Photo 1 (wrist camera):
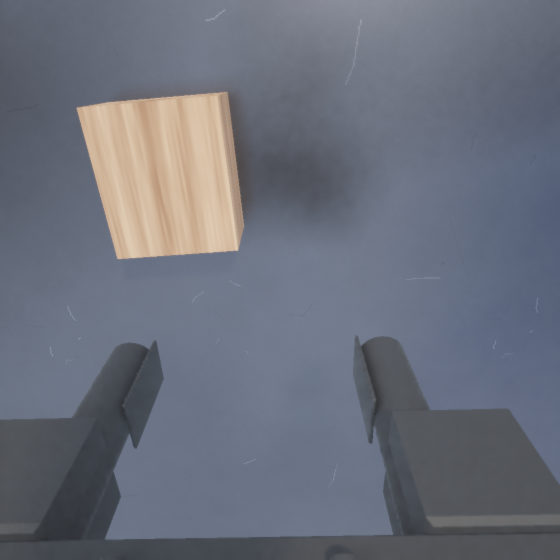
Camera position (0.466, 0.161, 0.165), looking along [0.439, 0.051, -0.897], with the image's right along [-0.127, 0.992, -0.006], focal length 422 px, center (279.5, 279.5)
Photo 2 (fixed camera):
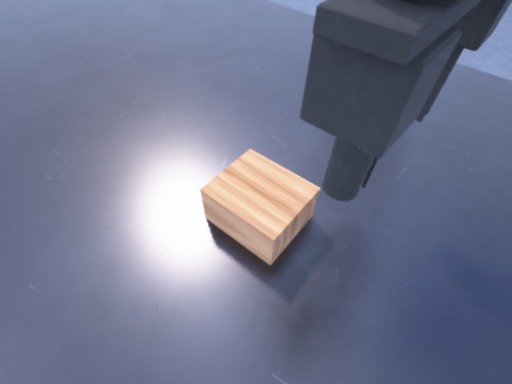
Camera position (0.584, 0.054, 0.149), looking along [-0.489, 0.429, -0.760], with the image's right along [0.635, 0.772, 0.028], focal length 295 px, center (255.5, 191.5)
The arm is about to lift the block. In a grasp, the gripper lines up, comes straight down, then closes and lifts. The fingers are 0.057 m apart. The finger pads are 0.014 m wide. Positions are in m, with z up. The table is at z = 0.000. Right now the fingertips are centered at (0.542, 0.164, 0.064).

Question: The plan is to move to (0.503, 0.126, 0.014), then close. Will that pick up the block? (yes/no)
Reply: yes

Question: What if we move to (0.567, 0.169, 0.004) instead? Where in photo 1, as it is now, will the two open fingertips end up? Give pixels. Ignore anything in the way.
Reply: (207, 323) and (334, 320)

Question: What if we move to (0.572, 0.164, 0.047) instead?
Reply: (172, 396) and (329, 393)

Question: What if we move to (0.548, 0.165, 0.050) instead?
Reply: (176, 349) and (348, 345)

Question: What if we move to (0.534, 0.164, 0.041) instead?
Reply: (178, 298) and (348, 293)
